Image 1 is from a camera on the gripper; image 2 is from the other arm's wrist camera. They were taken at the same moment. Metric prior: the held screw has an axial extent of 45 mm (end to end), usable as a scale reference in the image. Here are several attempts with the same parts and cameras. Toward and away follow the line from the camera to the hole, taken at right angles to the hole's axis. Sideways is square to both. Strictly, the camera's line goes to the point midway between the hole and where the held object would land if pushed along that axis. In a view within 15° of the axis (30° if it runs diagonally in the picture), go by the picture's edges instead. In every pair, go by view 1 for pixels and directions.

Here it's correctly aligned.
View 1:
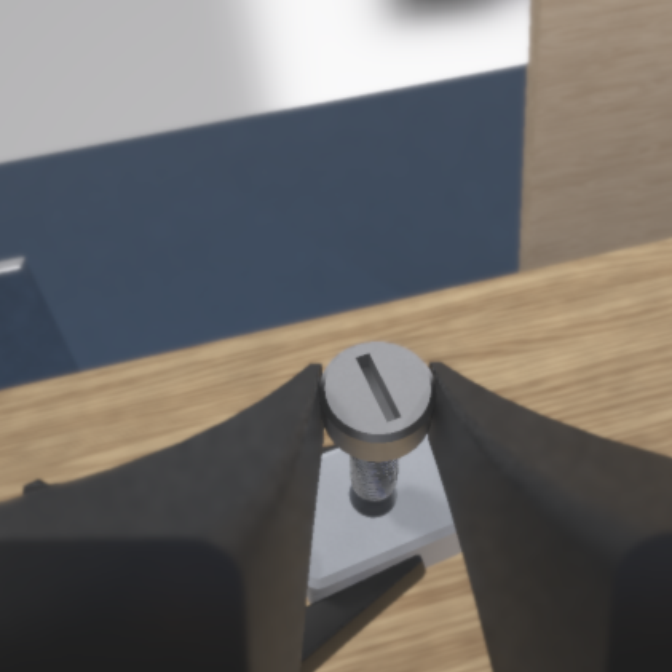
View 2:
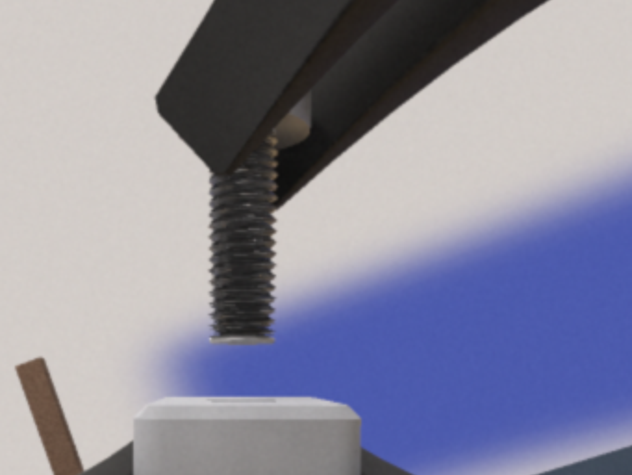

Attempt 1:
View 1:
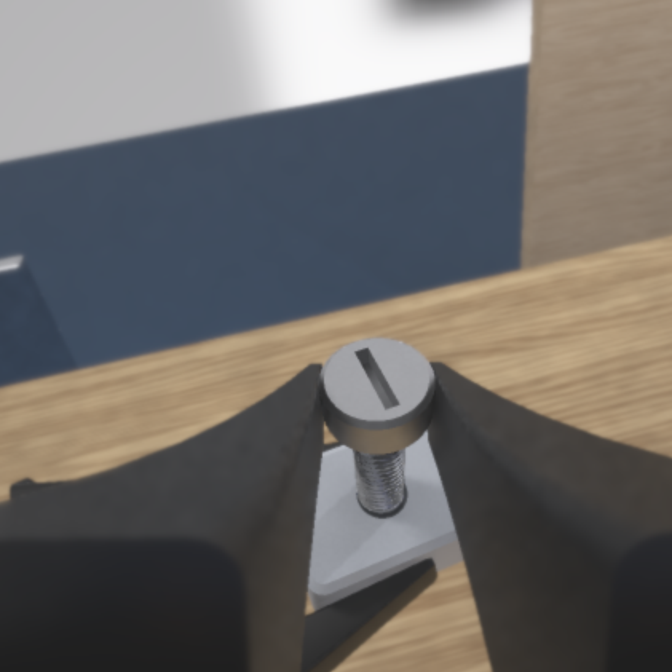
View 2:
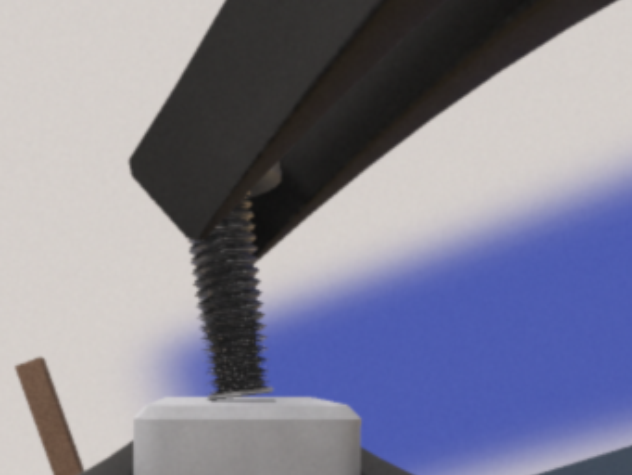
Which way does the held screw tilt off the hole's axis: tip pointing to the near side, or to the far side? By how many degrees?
7 deg to the near side
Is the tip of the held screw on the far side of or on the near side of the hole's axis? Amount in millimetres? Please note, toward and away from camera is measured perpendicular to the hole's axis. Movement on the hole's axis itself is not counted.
0 mm
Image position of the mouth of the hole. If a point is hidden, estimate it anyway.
(381, 493)
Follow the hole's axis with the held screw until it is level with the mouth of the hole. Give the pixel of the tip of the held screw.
(380, 493)

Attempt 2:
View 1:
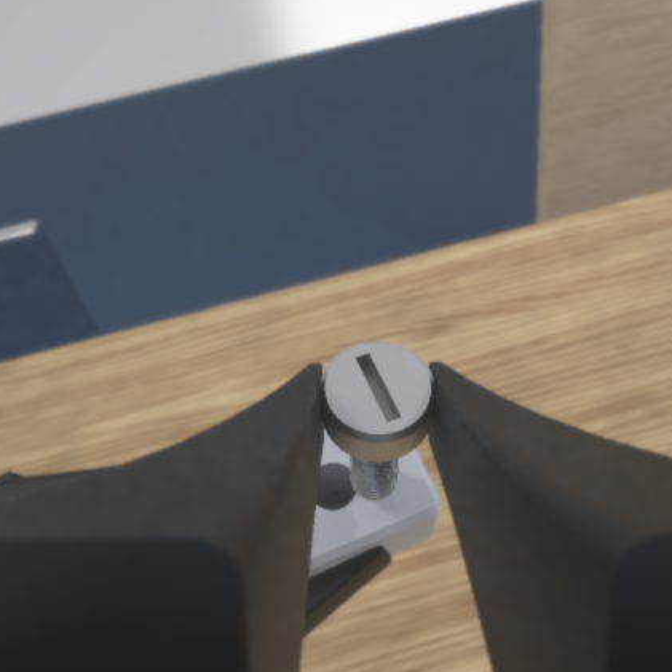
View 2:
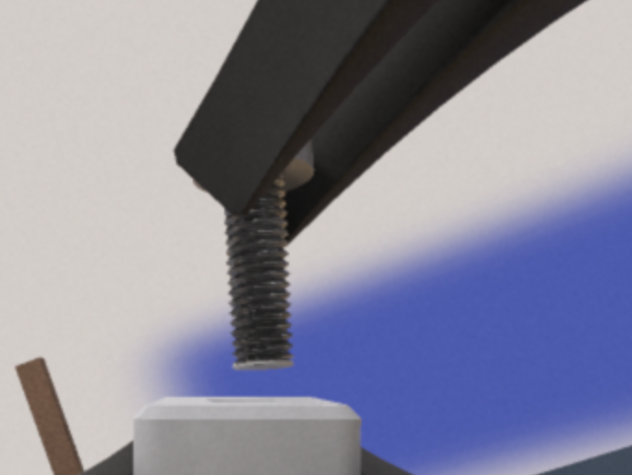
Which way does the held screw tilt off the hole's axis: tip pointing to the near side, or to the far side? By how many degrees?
4 deg to the near side
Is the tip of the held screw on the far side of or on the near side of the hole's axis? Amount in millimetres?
2 mm to the near side
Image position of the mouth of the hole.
(332, 486)
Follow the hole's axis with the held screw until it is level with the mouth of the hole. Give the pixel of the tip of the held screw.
(374, 486)

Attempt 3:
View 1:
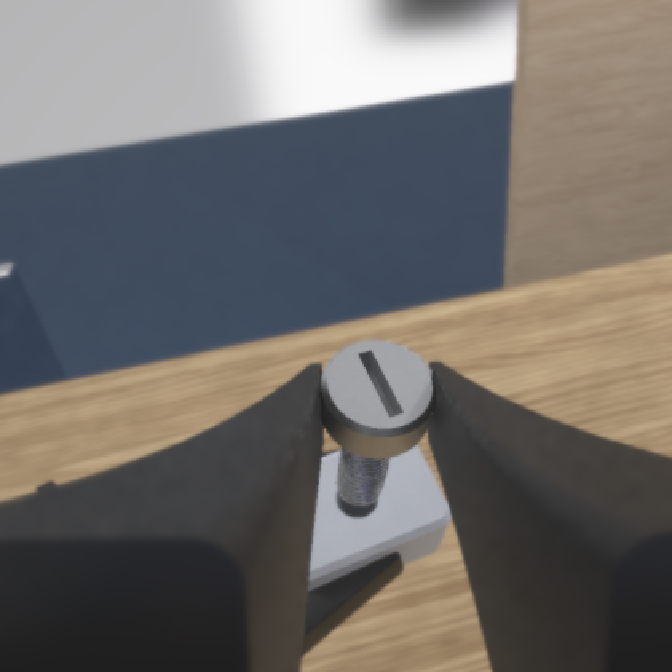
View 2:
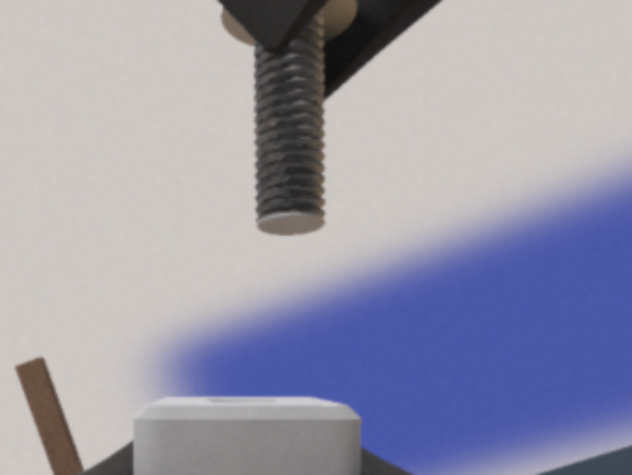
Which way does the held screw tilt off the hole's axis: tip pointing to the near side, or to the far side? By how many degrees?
2 deg to the near side
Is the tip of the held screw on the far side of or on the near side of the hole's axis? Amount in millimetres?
9 mm to the near side
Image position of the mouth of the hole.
(357, 497)
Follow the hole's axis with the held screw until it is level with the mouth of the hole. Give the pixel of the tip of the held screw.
(356, 525)

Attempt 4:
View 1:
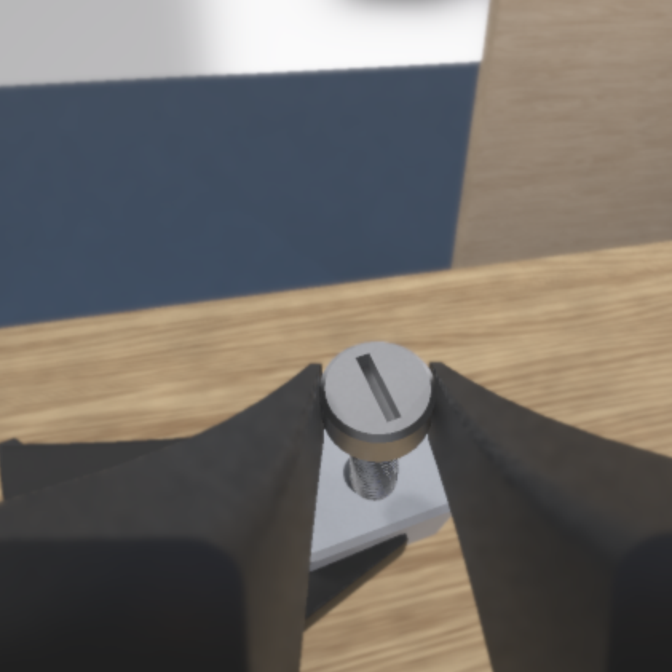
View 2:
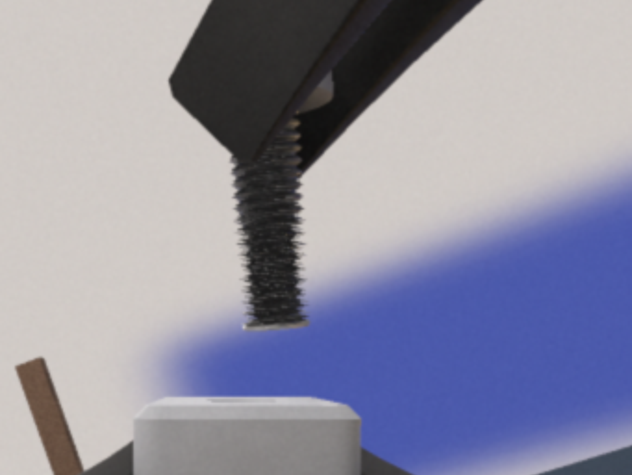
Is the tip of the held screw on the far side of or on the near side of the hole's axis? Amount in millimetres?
6 mm to the near side
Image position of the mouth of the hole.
(366, 473)
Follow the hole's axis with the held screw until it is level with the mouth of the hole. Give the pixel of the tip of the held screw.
(365, 496)

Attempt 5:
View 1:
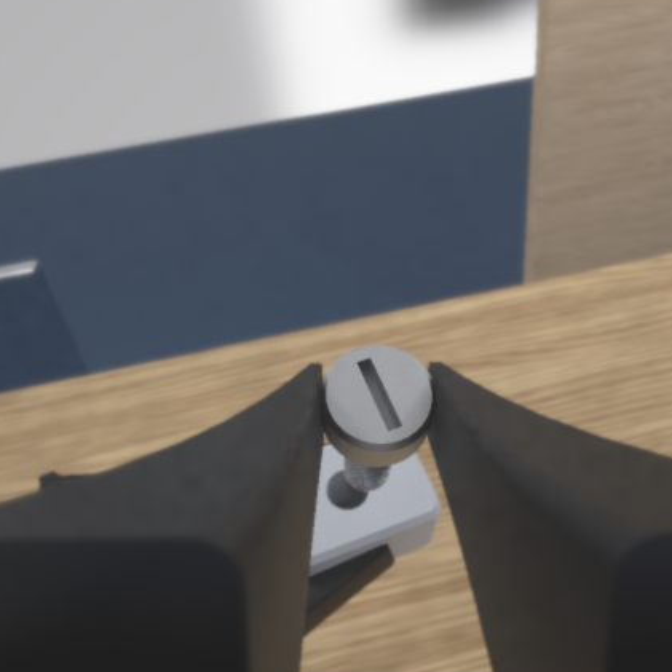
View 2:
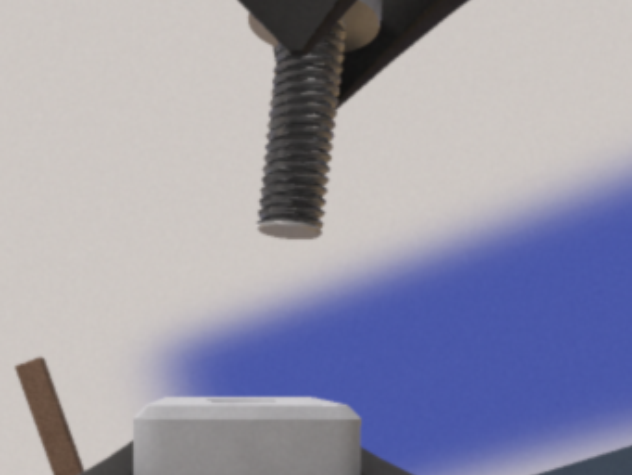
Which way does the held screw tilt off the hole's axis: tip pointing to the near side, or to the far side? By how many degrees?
6 deg to the far side
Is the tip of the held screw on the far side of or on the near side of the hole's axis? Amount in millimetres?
7 mm to the near side
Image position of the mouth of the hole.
(347, 489)
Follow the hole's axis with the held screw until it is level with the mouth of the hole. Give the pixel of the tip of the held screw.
(365, 511)
